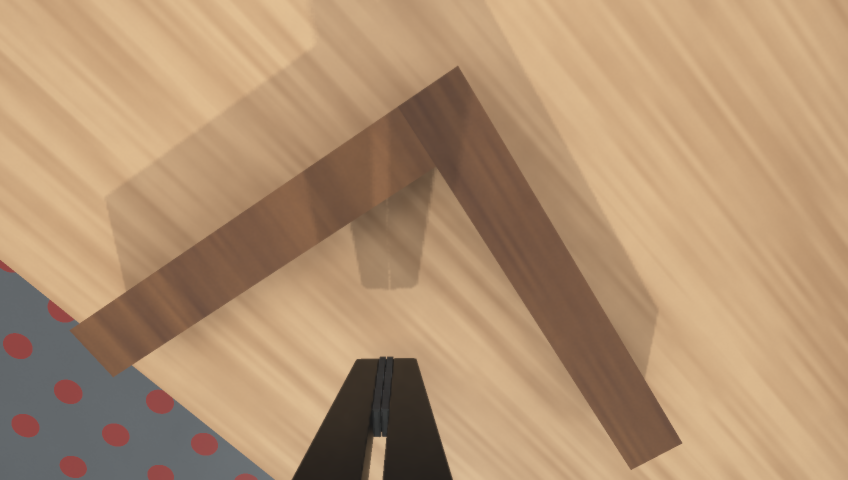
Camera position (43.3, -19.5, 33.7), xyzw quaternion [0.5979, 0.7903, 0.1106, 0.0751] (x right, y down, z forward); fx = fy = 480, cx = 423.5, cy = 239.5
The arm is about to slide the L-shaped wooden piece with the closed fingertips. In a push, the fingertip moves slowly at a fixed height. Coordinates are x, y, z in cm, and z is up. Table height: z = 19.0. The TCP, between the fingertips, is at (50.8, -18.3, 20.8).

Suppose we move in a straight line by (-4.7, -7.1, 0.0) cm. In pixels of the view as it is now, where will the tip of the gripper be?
(169, 148)

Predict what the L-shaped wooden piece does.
It slides, and turns clockwise by about 25° (seen from above).
